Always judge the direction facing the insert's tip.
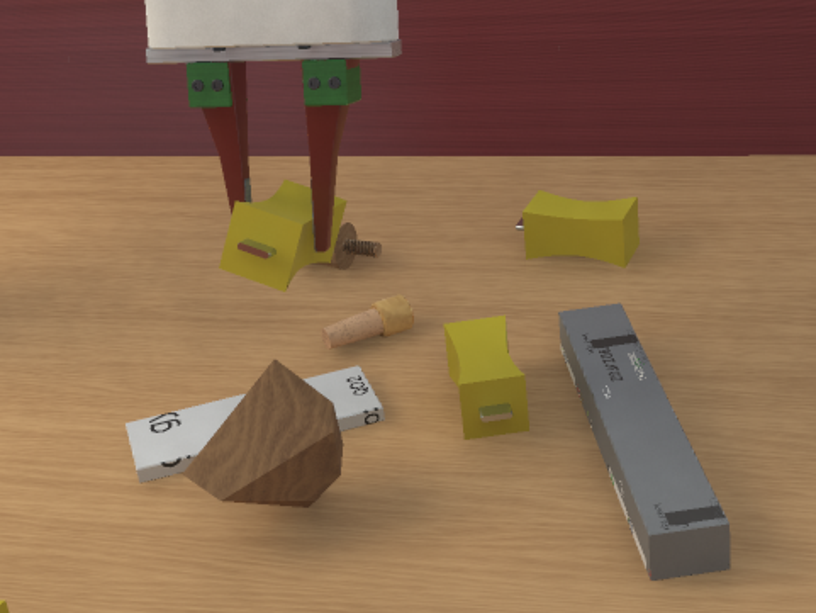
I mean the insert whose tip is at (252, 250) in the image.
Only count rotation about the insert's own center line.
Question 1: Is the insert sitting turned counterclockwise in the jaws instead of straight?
no
